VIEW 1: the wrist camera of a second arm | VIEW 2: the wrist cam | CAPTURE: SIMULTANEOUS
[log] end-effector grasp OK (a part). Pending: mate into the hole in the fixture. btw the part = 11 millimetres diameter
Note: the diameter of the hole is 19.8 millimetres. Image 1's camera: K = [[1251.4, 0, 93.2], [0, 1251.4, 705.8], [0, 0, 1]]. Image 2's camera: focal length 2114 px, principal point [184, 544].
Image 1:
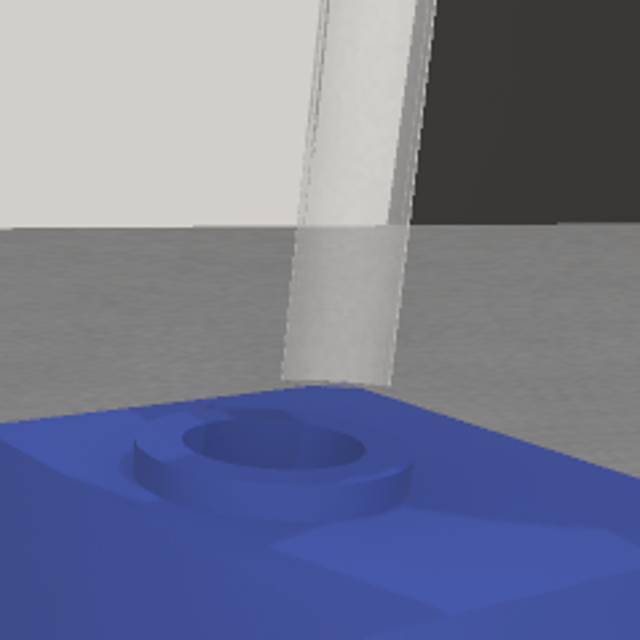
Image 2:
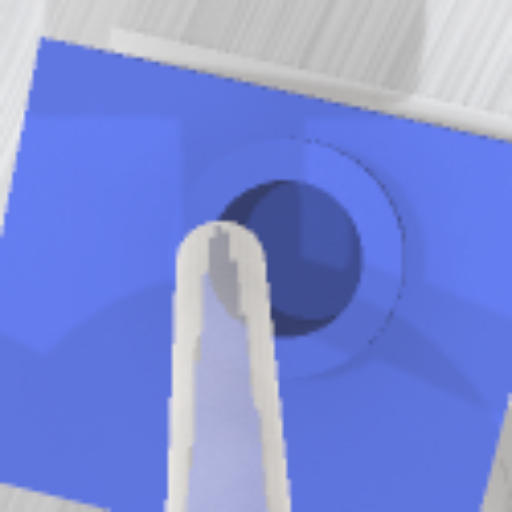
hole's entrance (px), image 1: [273, 442]
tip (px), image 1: [335, 384]
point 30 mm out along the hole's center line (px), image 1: [303, 139]
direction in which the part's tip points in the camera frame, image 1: [-0.07, 0.98, 0.21]
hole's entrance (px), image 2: [284, 259]
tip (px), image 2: [220, 264]
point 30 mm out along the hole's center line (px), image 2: [250, 273]
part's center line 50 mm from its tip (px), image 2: [224, 396]
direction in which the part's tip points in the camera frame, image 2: [0.01, -0.39, 0.92]
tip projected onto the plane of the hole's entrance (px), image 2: [230, 261]
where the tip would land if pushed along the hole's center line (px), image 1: [326, 457]
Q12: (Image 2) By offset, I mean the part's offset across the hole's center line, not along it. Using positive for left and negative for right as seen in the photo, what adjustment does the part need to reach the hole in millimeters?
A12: -7.0 mm
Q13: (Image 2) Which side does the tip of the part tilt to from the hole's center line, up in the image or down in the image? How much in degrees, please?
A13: up, 12°
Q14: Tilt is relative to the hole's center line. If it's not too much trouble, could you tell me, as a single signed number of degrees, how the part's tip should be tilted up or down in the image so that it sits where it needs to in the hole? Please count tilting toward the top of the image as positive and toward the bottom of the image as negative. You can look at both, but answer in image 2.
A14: -12°
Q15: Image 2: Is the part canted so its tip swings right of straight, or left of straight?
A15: Left
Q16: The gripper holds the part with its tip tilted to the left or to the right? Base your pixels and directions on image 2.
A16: The tip is tilted to the left.
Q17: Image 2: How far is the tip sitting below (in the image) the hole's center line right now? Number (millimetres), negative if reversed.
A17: 0.3
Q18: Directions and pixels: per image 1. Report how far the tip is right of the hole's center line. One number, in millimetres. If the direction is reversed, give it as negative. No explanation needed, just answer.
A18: 5.8
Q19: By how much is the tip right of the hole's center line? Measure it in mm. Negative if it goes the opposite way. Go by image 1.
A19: 5.8
